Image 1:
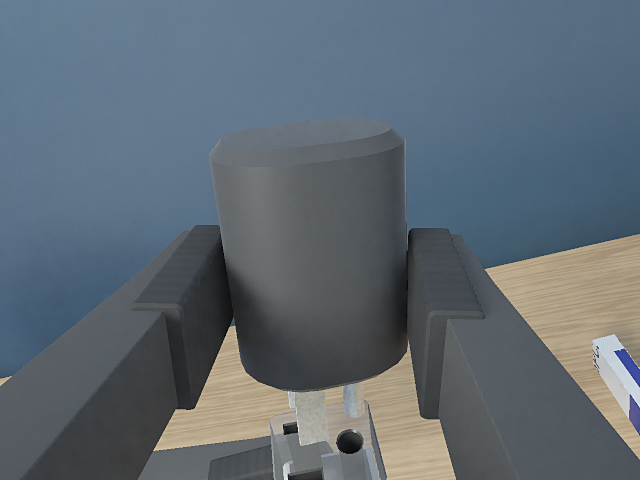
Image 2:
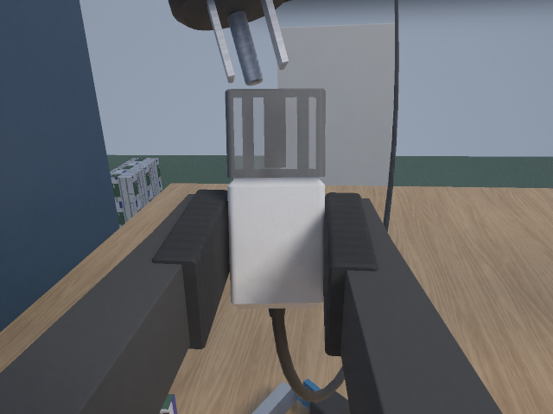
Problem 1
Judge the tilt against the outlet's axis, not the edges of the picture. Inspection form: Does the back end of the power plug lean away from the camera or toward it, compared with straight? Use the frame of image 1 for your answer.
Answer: The back end leans 15° away from the camera.
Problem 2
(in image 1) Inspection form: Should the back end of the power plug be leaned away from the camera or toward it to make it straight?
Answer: The back end should be leaned 15° toward the camera.
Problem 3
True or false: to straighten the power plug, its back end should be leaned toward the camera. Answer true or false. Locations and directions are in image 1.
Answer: true
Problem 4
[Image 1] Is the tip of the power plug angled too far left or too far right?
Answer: Too far left
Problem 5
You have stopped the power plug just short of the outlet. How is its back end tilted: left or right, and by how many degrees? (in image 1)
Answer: Right, 4°
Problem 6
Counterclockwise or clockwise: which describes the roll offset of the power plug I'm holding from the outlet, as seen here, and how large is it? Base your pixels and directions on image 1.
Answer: Counterclockwise, 6°.
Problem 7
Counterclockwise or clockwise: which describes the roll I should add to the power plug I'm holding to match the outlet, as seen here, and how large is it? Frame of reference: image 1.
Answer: Clockwise, 6°.
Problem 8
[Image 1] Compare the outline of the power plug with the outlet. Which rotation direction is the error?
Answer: Counterclockwise
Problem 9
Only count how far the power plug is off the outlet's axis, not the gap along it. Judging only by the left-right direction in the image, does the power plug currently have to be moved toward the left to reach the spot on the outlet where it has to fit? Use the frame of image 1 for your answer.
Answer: Yes
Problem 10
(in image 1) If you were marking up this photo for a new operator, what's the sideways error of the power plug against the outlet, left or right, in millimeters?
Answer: Right, 2.4 mm
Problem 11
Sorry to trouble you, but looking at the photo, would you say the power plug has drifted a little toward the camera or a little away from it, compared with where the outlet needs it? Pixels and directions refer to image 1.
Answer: away
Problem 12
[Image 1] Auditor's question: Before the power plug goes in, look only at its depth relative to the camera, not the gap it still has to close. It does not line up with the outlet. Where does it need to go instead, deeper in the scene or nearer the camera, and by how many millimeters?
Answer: Nearer the camera, 4.4 mm
